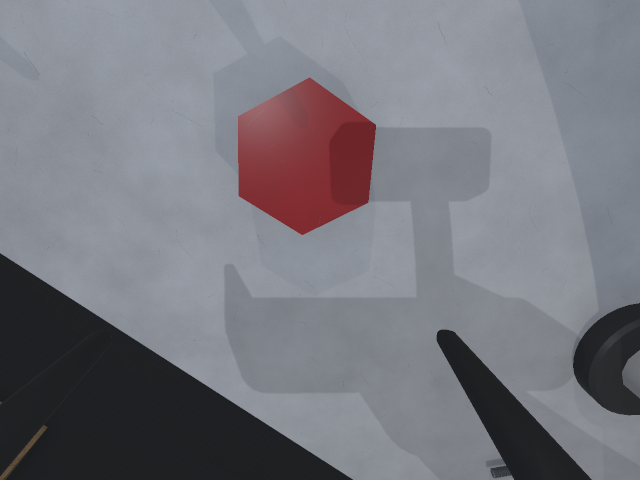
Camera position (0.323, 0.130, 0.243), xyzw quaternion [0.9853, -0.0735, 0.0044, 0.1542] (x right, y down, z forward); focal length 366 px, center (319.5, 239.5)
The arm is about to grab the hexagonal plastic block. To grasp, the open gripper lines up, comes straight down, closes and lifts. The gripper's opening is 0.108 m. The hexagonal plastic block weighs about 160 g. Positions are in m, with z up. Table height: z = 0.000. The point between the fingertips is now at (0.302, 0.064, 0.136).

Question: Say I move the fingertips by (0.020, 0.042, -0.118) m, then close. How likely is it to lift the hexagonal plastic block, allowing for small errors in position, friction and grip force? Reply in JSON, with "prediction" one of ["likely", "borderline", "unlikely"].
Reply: {"prediction": "likely"}

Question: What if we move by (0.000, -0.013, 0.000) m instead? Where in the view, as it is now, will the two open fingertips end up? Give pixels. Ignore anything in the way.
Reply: (124, 370) and (438, 368)

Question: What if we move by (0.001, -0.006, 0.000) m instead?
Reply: (120, 353) and (439, 351)
